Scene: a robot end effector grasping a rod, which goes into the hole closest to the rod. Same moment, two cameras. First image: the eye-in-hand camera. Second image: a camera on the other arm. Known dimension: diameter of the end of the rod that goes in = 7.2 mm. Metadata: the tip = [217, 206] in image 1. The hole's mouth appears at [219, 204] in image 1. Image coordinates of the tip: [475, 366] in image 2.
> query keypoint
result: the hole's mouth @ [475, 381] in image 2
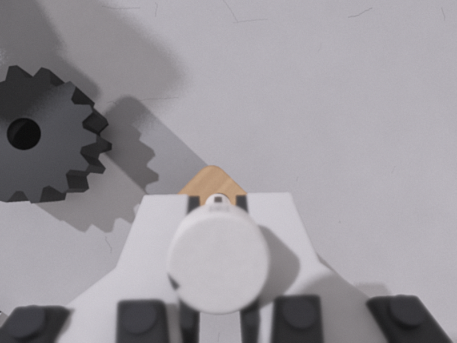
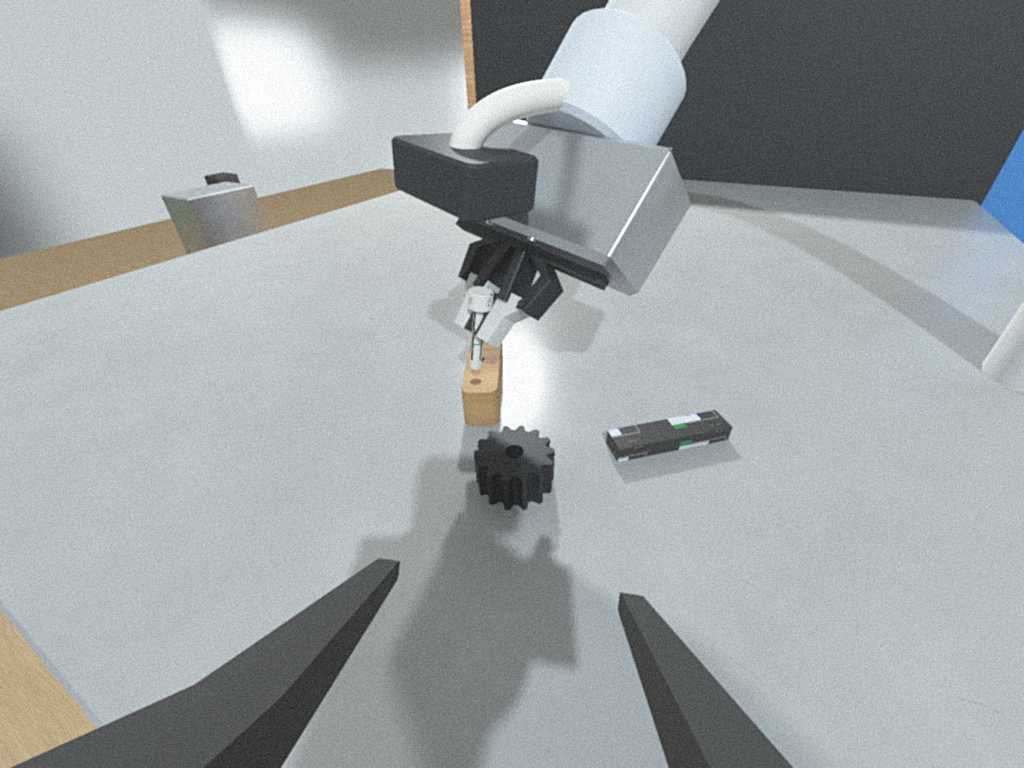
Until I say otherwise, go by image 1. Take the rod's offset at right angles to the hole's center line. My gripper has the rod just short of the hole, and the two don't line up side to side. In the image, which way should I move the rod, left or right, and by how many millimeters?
Right, 1.3 mm
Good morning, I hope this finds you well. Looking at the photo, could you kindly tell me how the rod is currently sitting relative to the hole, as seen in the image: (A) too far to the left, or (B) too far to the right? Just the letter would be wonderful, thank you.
A
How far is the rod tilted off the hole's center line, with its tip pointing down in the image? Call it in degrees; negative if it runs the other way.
-6.5
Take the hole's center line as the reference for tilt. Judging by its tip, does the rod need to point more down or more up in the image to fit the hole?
down
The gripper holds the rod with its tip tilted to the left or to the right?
The tip is tilted to the right.
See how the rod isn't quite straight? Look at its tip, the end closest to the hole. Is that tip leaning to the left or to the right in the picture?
Right
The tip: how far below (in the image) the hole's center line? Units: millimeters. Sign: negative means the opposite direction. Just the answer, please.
-0.1
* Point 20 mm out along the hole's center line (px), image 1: [224, 207]
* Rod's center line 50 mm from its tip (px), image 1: [218, 263]
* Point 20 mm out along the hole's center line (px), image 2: [473, 355]
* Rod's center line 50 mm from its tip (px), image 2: [480, 292]
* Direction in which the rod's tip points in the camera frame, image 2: [-0.11, 0.83, 0.55]
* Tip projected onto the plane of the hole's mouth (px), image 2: [476, 382]
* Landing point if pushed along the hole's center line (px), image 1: [215, 204]
